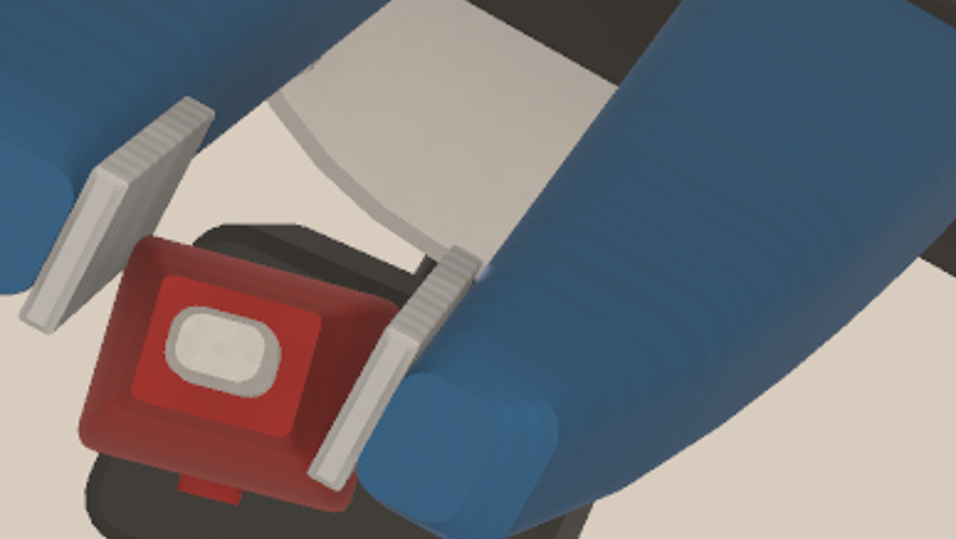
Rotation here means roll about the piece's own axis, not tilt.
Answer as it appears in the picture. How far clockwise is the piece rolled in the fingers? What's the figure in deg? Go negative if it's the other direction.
-14
